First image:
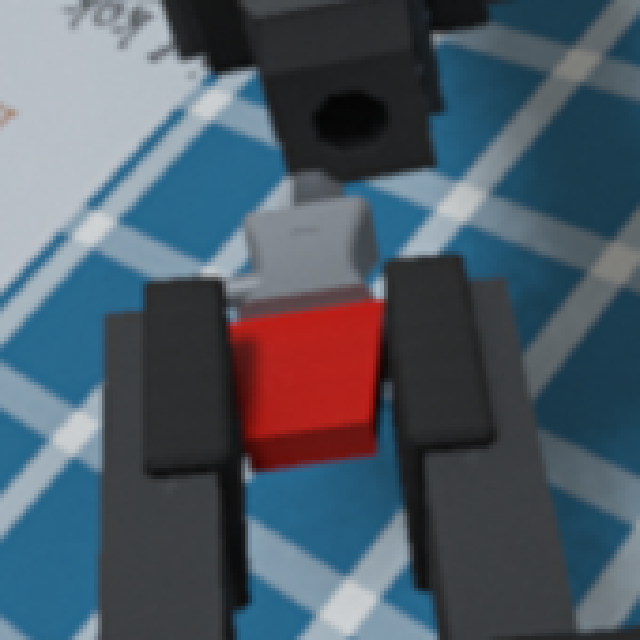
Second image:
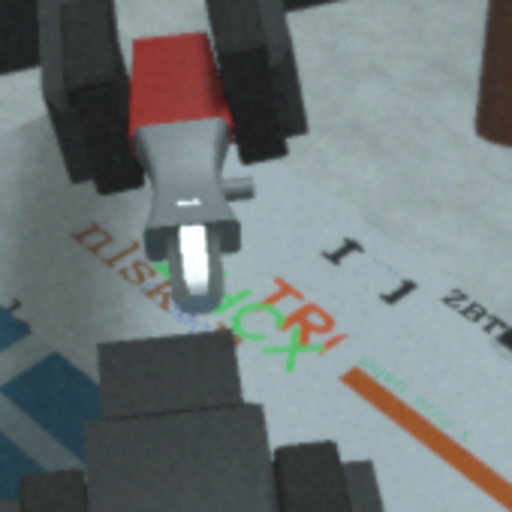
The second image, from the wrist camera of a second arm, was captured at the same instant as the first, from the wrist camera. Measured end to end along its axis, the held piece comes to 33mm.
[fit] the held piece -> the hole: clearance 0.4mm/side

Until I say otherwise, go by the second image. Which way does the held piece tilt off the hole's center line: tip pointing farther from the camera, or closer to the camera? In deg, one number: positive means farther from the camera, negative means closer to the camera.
9

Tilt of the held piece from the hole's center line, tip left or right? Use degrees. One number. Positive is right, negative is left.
-1

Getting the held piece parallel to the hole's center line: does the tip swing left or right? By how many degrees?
Right, 1 degree

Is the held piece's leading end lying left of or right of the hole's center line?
Right

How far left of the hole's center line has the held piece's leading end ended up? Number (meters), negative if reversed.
-0.0036
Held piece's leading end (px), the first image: [311, 193]
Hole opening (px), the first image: [351, 122]
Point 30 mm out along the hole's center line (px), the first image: [376, 374]
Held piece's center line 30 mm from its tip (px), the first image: [310, 419]
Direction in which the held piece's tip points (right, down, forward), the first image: [0.01, -0.38, 0.92]
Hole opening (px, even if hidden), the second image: [169, 376]
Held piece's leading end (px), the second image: [199, 305]
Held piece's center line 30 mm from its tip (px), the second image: [173, 64]
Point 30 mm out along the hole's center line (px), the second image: [144, 148]
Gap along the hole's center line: 0.0082 m
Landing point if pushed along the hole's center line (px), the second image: [208, 373]
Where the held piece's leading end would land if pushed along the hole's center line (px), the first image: [307, 132]

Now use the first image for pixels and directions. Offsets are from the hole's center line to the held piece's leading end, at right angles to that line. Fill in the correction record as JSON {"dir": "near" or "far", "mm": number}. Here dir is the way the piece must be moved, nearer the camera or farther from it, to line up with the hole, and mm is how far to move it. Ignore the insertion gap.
{"dir": "near", "mm": 0.7}
